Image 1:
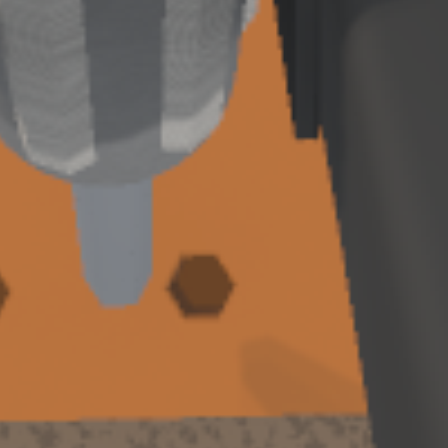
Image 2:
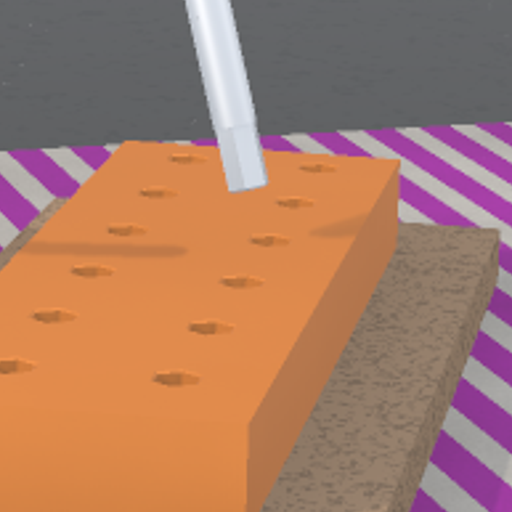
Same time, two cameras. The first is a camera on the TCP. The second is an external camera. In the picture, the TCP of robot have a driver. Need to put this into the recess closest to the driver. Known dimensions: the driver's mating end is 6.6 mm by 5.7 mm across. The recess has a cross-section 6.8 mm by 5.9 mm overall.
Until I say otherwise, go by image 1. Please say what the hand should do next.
Swing the driver's back end 7 degrees left and 16 degrees toward the bottom of the picture, pivoting on its tip. Twist it 2 degrees clockwise, as seen from its back end. Move the driver 7.1 mm right and 1.9 mm toward the bottom of the picture. Then slide it straight in.
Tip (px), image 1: (117, 276)
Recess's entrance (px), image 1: (200, 286)
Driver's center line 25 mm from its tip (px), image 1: (114, 224)
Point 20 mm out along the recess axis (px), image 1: (178, 310)
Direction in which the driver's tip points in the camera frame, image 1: [0.02, 0.44, 0.90]
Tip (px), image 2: (249, 189)
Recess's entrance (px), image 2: (269, 239)
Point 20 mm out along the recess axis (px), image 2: (273, 114)
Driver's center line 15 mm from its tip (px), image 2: (228, 93)
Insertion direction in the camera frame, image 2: [-0.05, 0.98, 0.21]
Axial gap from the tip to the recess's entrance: 9.8 mm
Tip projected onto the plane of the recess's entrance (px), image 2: (247, 250)
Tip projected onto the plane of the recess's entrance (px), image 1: (131, 266)
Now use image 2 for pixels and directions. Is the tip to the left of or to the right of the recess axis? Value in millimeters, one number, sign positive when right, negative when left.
-3.3
